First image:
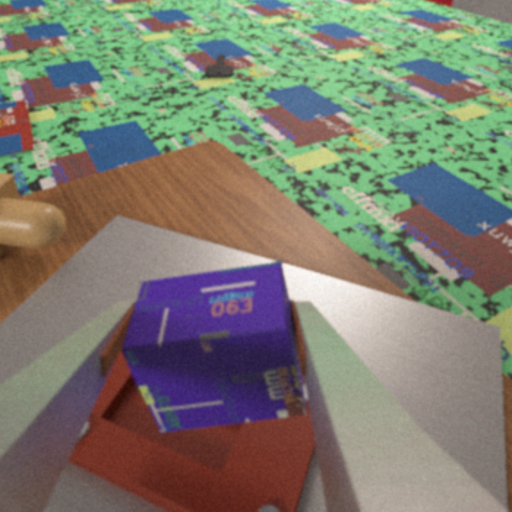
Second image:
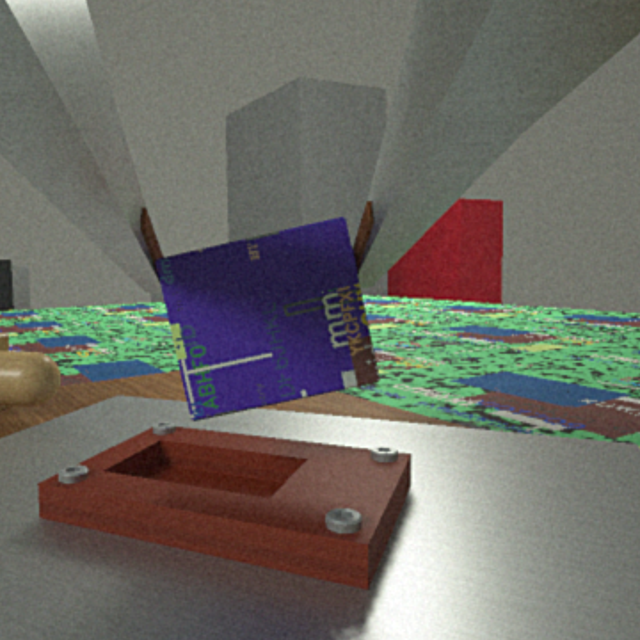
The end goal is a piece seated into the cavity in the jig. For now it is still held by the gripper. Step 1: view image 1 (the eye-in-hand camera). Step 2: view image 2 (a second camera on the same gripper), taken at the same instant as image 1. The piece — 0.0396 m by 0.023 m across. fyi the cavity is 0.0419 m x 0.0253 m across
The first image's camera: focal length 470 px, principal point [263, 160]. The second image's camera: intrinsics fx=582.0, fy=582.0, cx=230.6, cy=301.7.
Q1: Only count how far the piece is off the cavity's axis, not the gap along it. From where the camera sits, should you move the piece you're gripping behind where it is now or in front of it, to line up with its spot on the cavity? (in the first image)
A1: Behind
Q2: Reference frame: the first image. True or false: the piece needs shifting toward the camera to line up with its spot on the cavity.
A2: False
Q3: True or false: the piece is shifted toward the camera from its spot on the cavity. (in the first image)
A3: True
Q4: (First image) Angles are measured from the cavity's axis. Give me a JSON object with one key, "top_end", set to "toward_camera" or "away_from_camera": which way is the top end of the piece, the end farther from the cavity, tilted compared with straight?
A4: {"top_end": "away_from_camera"}
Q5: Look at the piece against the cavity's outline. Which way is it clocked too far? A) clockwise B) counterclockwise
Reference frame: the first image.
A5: B
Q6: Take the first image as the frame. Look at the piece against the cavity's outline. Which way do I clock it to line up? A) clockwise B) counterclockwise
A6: A
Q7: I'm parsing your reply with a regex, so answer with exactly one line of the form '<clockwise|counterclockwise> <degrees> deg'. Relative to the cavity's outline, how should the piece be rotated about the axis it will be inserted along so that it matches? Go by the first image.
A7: clockwise 23 deg
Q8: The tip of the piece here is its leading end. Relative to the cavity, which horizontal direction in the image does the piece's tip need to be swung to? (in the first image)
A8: Left
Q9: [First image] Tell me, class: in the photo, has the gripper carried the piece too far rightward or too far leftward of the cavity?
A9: It has carried it too far rightward.
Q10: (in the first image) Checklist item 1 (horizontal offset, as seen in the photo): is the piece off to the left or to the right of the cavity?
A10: Right
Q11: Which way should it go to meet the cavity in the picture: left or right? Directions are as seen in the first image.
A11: Left
